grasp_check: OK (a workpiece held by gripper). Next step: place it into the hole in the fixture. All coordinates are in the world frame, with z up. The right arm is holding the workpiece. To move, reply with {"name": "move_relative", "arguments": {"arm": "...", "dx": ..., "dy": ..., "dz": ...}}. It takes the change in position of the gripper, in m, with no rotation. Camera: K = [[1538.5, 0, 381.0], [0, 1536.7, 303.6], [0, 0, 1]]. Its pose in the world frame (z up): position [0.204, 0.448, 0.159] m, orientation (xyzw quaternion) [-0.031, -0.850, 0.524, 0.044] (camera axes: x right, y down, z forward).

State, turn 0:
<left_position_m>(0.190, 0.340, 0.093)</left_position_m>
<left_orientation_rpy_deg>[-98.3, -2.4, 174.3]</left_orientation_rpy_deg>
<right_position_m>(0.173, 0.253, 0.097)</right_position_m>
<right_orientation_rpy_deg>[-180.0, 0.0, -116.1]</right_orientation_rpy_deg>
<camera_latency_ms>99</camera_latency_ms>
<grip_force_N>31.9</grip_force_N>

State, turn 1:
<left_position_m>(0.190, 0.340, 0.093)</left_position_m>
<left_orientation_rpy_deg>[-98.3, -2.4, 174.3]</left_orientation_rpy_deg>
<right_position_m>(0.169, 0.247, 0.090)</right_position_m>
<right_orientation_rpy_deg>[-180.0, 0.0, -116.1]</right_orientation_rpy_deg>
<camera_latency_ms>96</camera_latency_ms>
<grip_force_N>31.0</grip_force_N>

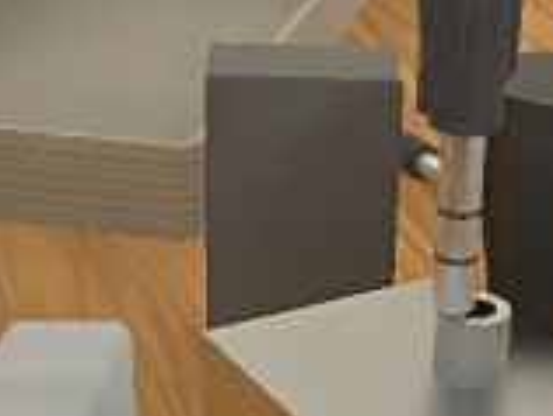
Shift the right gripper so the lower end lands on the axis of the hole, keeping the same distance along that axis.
{"name": "move_relative", "arguments": {"arm": "right", "dx": -0.003, "dy": -0.001, "dz": 0.000}}
